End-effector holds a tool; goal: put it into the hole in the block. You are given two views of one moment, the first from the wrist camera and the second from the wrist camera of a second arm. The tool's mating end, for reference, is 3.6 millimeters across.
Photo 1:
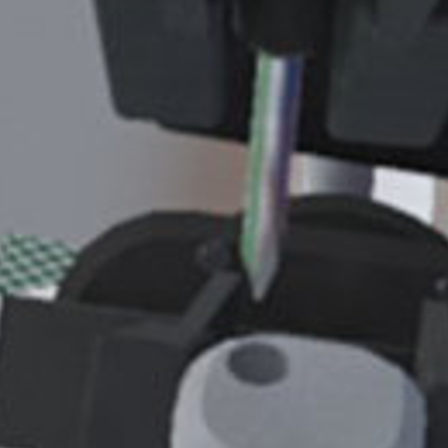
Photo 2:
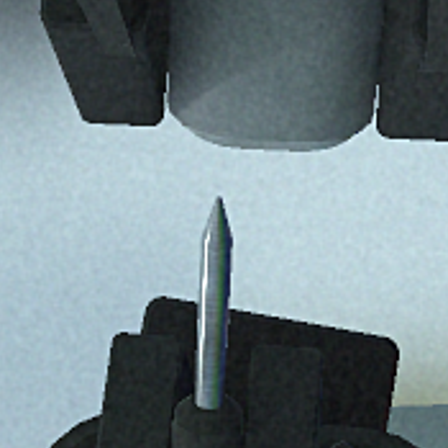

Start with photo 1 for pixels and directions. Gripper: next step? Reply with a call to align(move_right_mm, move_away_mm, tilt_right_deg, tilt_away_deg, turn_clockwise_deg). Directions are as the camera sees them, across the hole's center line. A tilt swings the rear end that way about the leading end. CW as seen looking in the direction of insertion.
align(0.7, 0.5, 0, 0, 0)
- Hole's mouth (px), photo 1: [258, 363]
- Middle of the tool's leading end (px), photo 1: [257, 297]
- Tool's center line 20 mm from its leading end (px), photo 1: [275, 119]
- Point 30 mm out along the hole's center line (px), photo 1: [285, 101]
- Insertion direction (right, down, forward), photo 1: [-0.11, 0.81, 0.58]
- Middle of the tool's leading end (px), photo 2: [219, 196]
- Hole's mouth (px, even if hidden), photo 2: [227, 130]
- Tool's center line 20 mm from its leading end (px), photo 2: [211, 346]
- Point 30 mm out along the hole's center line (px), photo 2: [217, 360]
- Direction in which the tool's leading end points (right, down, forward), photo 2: [0.08, -0.91, -0.42]
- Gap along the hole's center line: 8.5 mm
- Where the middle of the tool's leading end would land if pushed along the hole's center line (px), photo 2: [221, 128]
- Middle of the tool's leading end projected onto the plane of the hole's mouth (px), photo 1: [250, 366]

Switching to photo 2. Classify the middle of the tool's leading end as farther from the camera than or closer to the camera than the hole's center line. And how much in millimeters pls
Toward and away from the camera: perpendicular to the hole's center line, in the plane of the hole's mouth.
0.6 mm farther
